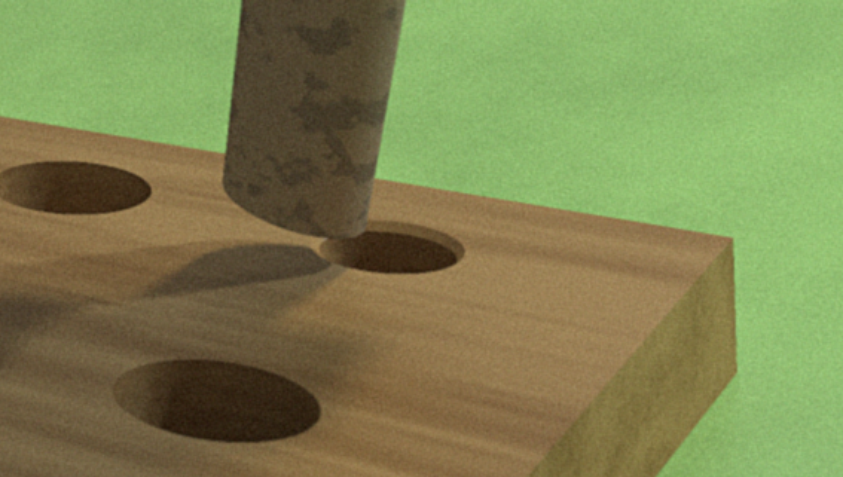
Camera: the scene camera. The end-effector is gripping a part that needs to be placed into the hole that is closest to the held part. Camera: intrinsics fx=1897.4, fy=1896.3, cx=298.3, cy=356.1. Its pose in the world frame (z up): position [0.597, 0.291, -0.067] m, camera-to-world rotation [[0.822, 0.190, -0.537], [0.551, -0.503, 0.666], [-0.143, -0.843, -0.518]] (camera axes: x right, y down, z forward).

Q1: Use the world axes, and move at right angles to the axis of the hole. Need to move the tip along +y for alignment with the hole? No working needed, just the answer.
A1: Yes

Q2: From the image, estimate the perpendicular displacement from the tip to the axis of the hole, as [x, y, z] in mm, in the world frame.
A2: [8.2, 5.9, 0.0]

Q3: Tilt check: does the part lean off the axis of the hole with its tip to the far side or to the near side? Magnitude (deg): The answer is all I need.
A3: 14.1° to the far side

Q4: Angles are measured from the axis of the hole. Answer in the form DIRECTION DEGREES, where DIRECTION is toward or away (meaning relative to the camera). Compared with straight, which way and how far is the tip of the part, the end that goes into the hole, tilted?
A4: away 14.1

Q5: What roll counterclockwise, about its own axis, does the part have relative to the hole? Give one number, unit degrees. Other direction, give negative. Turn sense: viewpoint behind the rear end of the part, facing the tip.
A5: 8.9

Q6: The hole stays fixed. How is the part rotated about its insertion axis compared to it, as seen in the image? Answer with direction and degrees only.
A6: counterclockwise 8.9 degrees

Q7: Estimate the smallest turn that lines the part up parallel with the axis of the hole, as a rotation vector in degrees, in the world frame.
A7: [-3, -19, 0]

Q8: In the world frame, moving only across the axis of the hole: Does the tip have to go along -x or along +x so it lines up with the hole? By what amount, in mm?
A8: 8.2 mm +x

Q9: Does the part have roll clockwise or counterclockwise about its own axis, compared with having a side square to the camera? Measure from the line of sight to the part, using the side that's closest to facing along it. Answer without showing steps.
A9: Clockwise

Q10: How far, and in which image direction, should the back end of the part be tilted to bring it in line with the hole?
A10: 13.6° to the left

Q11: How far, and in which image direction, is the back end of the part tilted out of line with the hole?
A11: 13.6° to the right
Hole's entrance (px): (386, 246)
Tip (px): (293, 203)
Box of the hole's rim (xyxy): [318, 224, 456, 270]
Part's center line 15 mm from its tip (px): (308, 101)
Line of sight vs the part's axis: 50.3°
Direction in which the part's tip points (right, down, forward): [-0.11, 0.71, 0.70]
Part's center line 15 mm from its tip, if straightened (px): (274, 87)
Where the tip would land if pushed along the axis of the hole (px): (302, 258)
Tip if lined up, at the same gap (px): (378, 191)
